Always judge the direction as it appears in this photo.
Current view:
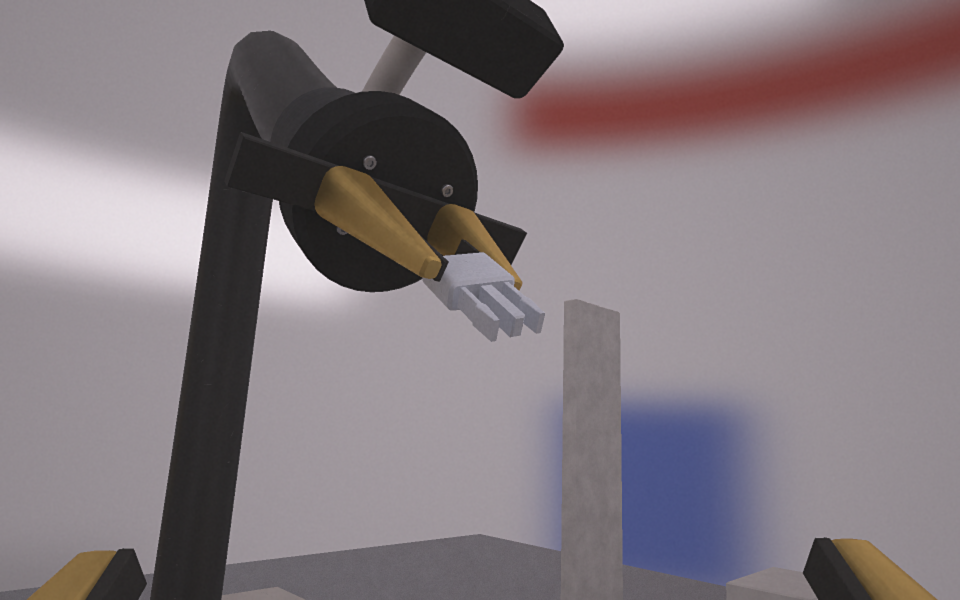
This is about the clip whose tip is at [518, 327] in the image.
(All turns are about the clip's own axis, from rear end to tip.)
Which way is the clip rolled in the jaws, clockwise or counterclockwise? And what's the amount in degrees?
Counterclockwise, 19.0°
